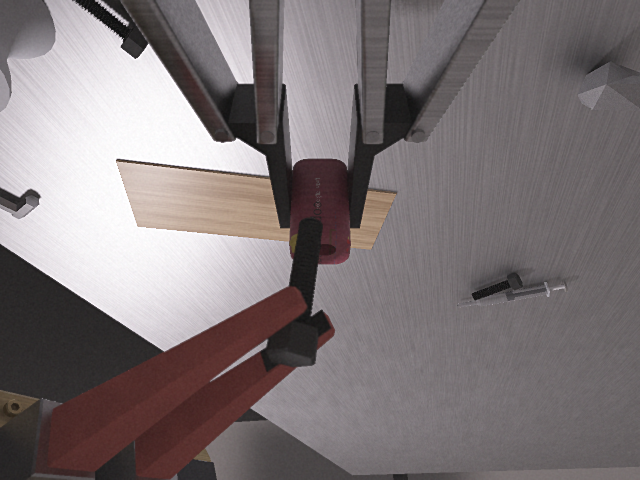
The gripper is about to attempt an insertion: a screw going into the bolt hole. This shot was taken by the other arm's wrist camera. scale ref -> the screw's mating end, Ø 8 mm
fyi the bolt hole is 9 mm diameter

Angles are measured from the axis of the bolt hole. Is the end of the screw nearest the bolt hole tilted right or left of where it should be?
right
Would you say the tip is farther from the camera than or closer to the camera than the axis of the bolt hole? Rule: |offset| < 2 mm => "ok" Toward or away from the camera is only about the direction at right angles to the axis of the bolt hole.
closer
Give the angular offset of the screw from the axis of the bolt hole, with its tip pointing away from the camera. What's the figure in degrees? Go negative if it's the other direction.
+2
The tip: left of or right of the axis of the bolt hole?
left
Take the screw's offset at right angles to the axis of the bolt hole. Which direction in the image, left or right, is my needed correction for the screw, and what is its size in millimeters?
Right, 4.9 mm
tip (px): (311, 224)
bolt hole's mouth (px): (324, 249)
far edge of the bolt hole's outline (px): (324, 255)
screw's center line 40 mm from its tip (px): (293, 344)
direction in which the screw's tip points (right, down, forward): [0.11, -0.82, 0.56]
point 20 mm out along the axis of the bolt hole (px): (325, 296)
